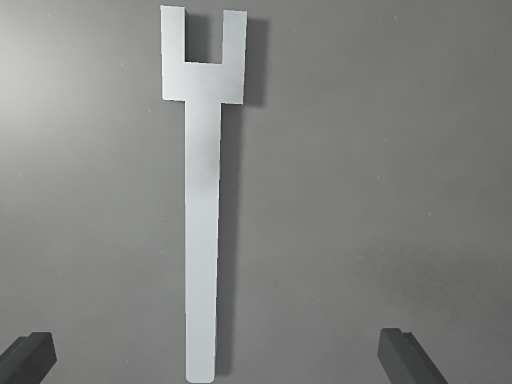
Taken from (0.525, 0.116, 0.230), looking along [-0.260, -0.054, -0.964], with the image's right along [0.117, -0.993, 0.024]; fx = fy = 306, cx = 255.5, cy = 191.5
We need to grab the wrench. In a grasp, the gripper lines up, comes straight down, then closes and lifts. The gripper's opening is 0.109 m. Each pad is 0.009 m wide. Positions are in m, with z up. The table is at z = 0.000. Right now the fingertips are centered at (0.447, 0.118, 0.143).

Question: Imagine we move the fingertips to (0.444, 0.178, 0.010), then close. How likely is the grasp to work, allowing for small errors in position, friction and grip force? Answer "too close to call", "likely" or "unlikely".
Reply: likely

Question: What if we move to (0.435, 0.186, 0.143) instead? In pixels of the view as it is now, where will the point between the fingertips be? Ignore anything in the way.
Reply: (12, 357)

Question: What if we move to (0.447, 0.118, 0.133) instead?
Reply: (221, 324)

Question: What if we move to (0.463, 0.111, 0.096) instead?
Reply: (245, 244)

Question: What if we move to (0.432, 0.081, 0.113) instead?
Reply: (303, 330)

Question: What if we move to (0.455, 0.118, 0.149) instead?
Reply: (219, 339)

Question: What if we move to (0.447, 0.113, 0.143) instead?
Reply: (233, 345)
